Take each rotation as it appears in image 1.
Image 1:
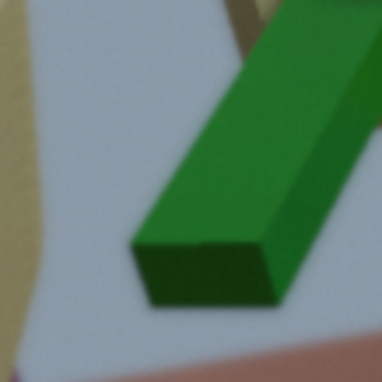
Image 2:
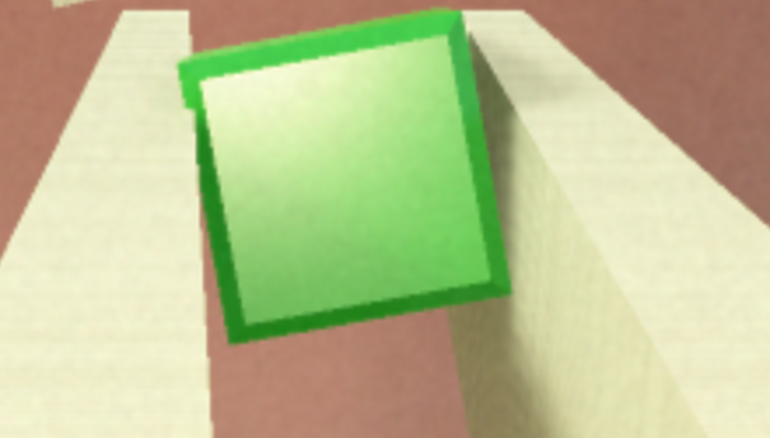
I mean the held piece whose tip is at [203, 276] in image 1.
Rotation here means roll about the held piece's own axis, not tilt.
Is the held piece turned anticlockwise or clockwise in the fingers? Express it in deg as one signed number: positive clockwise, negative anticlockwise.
+11
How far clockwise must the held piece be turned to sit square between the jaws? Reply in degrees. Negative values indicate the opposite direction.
-11
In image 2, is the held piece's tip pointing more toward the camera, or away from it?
away
